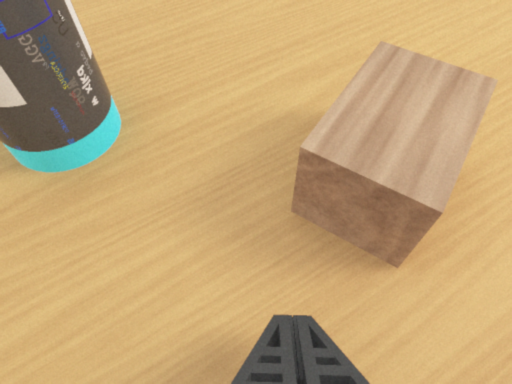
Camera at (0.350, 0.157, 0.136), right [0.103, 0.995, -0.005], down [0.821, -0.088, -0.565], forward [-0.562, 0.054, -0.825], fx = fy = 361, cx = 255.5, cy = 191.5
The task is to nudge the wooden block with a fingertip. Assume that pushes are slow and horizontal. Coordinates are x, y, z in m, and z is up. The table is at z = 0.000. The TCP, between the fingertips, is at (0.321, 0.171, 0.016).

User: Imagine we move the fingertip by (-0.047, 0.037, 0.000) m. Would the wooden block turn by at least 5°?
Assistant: No

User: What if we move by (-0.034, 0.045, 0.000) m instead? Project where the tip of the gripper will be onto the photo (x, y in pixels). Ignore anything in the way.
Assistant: (394, 221)
